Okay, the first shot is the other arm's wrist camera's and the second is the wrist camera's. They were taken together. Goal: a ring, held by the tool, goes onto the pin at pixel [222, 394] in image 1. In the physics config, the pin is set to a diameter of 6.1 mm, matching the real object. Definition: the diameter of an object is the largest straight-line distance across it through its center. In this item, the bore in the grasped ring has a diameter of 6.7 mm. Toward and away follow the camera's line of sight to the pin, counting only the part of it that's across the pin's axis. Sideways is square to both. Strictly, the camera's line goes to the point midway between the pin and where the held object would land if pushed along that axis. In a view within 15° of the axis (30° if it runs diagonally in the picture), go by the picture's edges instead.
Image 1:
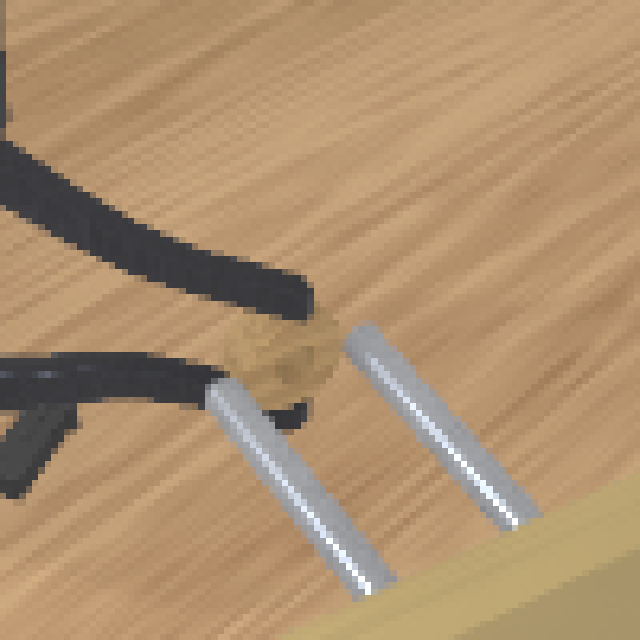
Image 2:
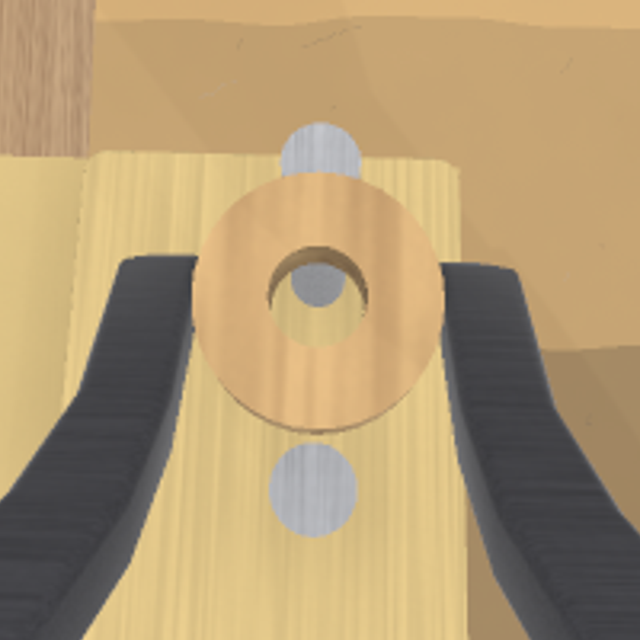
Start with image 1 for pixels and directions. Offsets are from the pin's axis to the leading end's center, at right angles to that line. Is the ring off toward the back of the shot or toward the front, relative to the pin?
Toward the back
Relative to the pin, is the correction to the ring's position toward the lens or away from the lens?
Toward the lens
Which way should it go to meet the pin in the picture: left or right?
Left
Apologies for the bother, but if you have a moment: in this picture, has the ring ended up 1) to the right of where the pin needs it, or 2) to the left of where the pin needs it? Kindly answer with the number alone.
1
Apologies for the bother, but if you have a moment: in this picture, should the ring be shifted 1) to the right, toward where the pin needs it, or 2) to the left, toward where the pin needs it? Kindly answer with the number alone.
2
